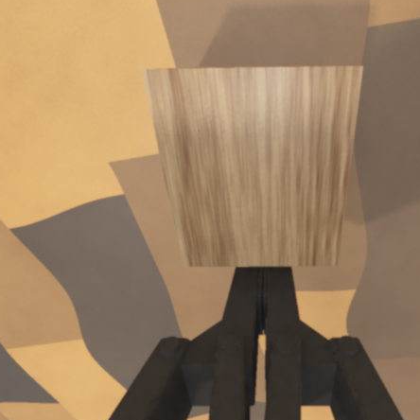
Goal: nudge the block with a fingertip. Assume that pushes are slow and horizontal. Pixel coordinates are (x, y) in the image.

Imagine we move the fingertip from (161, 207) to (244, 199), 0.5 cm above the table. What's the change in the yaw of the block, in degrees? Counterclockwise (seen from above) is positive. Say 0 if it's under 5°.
42
